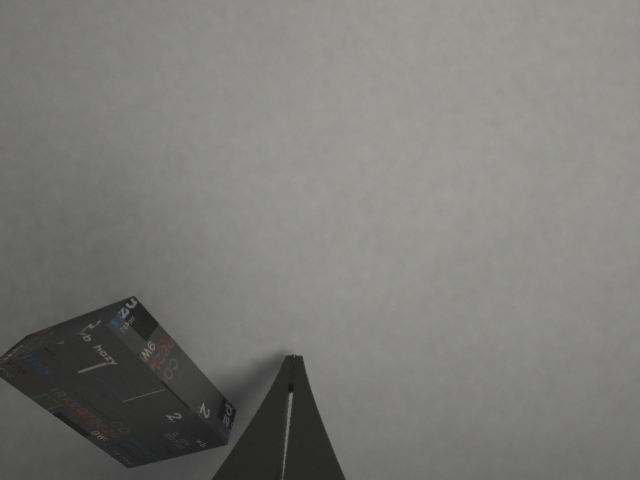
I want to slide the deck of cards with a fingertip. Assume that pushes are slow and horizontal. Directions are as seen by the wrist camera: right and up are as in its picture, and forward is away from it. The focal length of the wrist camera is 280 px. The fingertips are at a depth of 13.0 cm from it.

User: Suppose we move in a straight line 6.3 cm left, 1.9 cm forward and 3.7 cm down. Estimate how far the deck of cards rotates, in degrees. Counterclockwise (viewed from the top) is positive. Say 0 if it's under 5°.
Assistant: -24
